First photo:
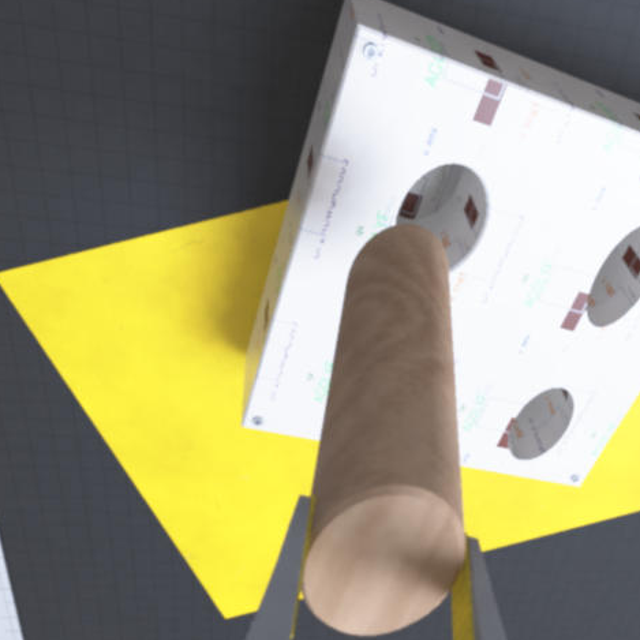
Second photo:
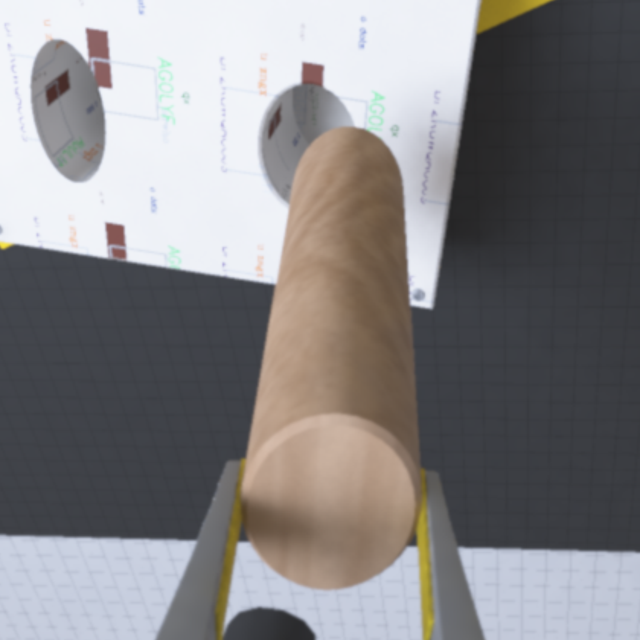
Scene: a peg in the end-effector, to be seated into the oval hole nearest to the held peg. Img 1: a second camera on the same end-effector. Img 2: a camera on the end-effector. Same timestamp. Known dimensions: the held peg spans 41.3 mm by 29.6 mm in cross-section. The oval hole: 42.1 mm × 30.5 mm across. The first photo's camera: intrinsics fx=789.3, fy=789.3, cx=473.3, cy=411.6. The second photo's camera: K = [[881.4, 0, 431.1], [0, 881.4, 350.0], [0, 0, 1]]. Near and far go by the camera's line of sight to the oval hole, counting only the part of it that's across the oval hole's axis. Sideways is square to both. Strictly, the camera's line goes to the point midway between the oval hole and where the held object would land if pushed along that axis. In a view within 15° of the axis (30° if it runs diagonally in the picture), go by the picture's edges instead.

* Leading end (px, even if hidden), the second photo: (348, 197)
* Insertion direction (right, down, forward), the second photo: [0.09, -0.58, 0.81]
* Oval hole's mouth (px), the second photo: (309, 152)
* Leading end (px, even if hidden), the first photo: (396, 284)
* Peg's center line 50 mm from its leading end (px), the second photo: (342, 301)

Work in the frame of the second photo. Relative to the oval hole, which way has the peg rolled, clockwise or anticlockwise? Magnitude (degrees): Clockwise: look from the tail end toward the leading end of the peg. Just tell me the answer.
0°
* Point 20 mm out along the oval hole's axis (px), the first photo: (450, 250)

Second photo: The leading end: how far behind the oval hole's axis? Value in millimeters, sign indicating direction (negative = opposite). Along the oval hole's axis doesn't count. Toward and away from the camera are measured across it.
-11.9

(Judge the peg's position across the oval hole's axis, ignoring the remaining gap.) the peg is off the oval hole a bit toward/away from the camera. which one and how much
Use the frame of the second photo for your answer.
toward, 11.9 mm
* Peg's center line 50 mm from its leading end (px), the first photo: (391, 378)
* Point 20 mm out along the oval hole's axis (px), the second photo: (295, 179)
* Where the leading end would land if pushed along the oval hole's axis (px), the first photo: (384, 225)
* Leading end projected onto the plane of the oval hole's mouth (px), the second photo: (369, 141)
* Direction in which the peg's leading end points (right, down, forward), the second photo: [-0.05, -0.60, 0.80]
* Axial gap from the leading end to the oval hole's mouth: 39.5 mm
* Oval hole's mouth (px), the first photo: (440, 222)

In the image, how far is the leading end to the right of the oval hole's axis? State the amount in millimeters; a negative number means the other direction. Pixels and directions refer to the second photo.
15.1
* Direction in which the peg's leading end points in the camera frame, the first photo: [-0.05, -0.60, 0.80]

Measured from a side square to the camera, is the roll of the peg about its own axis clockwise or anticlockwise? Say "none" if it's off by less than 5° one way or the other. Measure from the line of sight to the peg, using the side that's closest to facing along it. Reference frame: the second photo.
none

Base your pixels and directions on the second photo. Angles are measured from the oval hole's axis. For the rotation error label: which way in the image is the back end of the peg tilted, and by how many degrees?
Right, 8°

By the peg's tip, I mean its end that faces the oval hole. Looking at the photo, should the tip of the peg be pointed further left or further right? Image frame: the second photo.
It should be pointed further right.

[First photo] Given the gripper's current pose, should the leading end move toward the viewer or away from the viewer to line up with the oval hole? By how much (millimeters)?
Away, 4.4 mm

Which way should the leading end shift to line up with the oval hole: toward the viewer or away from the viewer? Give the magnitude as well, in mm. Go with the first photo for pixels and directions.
Away, 4.4 mm
